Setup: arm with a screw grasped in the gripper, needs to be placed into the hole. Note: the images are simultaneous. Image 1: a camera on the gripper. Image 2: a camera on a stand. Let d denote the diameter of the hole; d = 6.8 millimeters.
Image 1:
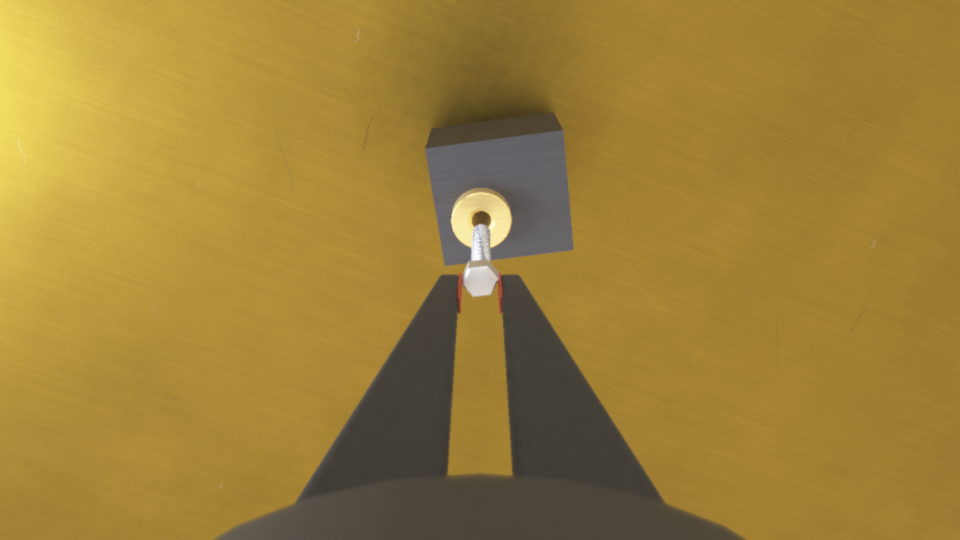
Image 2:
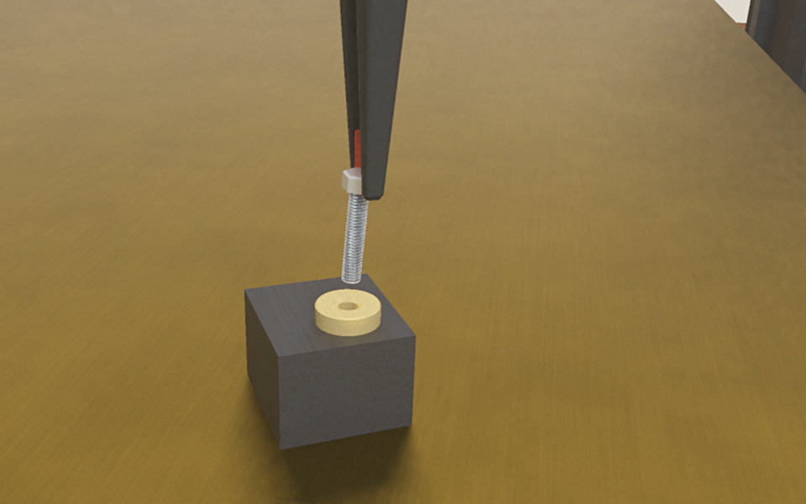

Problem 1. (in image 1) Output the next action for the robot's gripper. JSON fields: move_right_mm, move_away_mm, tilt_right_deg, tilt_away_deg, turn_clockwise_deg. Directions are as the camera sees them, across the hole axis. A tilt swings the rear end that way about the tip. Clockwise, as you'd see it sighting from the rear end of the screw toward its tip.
{"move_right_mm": 0.0, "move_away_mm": -0.8, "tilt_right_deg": 1, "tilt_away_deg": -4, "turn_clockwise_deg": 0}
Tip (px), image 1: (481, 232)
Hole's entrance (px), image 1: (481, 221)
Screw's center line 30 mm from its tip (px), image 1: (480, 275)
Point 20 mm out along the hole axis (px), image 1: (481, 243)
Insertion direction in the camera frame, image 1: [0.00, -0.40, 0.92]
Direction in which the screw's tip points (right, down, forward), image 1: [0.02, -0.46, 0.89]
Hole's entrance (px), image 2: (348, 303)
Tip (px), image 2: (350, 279)
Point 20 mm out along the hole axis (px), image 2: (348, 243)
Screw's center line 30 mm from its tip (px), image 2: (359, 187)
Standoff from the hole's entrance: 8.0 mm
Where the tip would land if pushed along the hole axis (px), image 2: (350, 303)
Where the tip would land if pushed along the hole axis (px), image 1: (481, 224)

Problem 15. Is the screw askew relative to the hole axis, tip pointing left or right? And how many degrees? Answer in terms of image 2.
Left, 4.2°

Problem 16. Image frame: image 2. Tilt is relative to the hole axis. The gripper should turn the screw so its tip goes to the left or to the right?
So the tip goes to the right.
